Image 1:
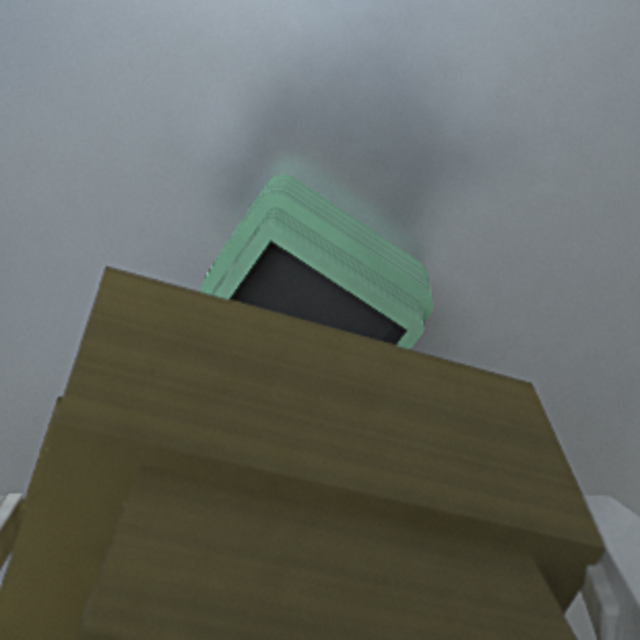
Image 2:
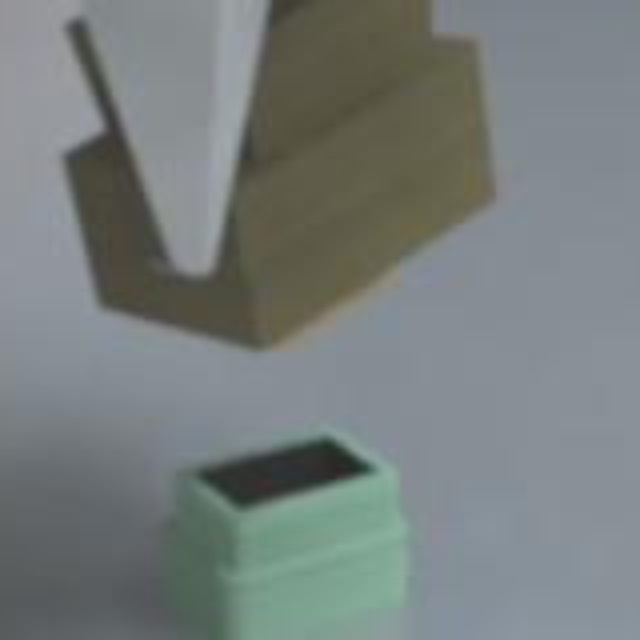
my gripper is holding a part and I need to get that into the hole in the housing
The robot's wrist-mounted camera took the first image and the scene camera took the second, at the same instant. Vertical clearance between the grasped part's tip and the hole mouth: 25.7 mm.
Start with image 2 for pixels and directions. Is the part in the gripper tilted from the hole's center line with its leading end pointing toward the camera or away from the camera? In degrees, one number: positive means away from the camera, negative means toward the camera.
2.7

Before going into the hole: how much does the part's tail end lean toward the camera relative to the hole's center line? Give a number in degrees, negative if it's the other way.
2.7

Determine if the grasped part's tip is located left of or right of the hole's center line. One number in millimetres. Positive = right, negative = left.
2.3

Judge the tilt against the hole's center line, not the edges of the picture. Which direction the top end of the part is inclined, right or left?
It is inclined to the left.

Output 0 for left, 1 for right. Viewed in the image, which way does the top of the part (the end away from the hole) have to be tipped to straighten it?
1

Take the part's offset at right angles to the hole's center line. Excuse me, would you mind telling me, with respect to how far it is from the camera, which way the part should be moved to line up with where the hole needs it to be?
Nearer the camera

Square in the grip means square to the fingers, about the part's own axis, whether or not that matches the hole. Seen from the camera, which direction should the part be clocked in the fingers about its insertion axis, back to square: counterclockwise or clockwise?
counterclockwise

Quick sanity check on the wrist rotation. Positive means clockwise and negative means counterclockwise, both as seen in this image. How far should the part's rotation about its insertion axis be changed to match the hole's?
13.5°

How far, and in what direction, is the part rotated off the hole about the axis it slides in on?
13.5 degrees counterclockwise

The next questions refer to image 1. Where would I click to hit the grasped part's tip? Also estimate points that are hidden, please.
(278, 400)

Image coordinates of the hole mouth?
(312, 322)

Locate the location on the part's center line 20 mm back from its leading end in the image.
(281, 532)

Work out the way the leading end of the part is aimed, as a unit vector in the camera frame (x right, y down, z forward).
[-0.11, -0.40, 0.91]

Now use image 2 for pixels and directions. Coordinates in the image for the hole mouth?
(286, 472)

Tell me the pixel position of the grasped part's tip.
(306, 304)

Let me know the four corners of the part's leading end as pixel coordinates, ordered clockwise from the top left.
(218, 332), (328, 262), (394, 277), (284, 350)

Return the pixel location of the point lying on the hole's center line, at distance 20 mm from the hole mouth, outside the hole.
(289, 347)

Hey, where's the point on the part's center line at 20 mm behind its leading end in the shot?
(282, 173)

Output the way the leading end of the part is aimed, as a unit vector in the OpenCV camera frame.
[0.23, 0.78, 0.59]

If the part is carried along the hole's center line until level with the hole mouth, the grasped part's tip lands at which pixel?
(301, 467)

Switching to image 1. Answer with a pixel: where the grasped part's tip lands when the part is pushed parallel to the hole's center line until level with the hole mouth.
(296, 313)
